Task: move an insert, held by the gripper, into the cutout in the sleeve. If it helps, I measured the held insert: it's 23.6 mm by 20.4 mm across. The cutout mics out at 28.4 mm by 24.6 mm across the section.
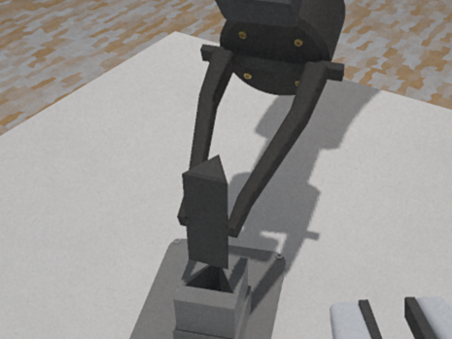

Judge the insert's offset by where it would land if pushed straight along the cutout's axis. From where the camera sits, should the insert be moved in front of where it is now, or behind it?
in front
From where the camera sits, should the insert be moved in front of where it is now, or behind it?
in front
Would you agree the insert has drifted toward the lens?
No
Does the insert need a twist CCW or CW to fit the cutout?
It needs a 7° twist CCW.
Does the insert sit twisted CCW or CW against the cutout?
It sits twisted 7° CW.
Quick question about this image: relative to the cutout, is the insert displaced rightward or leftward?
It's displaced rightward.
